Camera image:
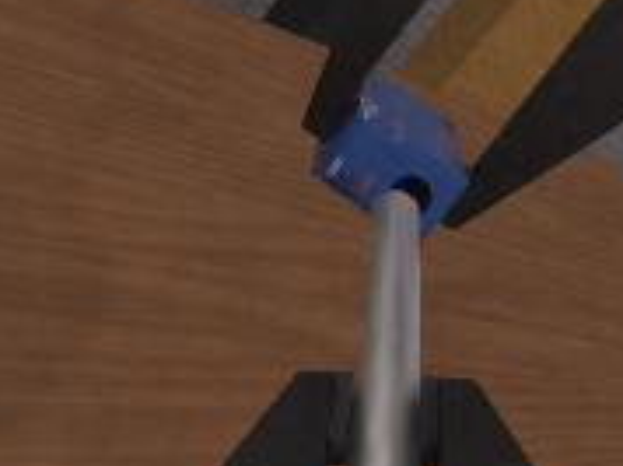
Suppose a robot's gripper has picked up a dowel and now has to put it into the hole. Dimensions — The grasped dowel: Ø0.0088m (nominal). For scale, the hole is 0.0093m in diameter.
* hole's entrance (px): (410, 196)
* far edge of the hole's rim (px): (411, 216)
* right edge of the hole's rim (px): (432, 194)
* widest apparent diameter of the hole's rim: 44 px
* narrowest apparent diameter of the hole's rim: 41 px
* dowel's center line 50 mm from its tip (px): (387, 365)
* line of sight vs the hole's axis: 20 degrees
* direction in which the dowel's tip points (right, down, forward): [0.01, -0.39, 0.92]
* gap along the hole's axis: 27.4 mm
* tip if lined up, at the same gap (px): (414, 246)
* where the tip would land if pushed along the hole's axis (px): (392, 166)
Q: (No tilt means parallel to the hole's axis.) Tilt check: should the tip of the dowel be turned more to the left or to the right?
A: left
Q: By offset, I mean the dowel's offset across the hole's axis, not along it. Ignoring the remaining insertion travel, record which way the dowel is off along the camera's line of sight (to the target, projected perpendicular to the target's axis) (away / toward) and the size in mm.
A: Toward, 7.0 mm
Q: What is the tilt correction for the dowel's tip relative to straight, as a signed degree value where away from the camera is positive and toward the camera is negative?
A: +4°
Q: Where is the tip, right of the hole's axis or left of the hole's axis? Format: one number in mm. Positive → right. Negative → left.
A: -3.2
